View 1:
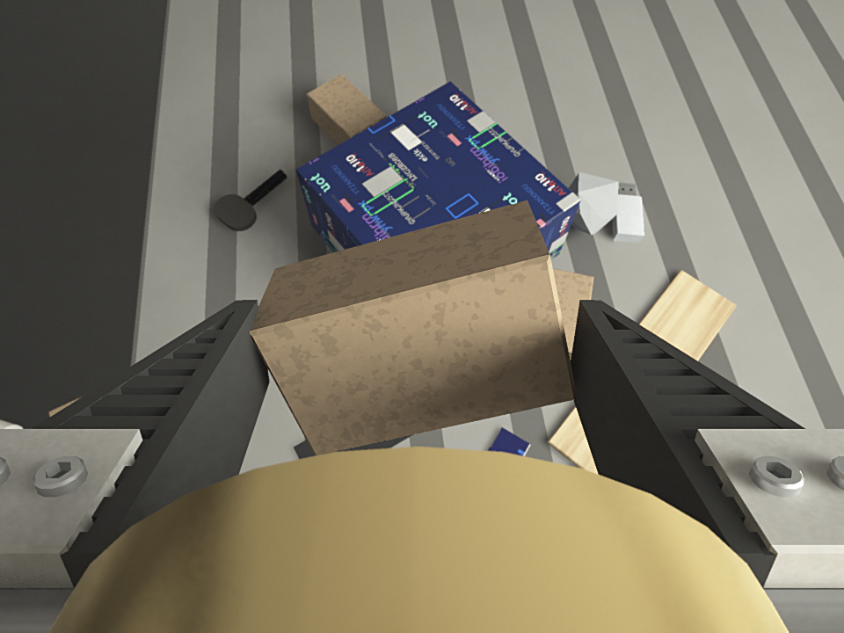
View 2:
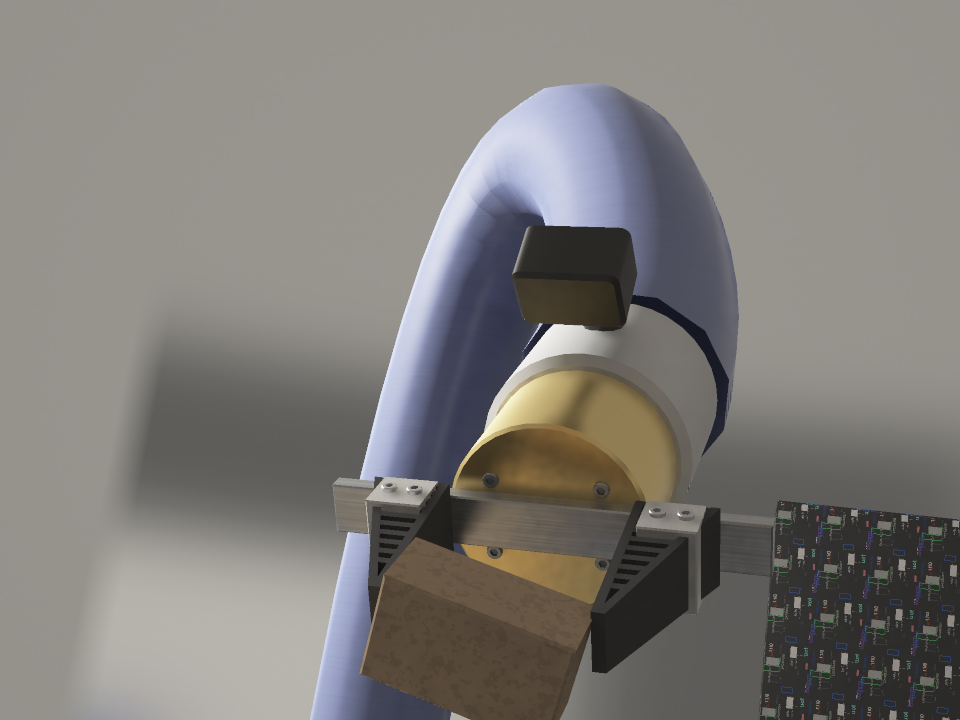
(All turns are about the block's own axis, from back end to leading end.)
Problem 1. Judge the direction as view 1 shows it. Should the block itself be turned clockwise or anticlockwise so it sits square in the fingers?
clockwise
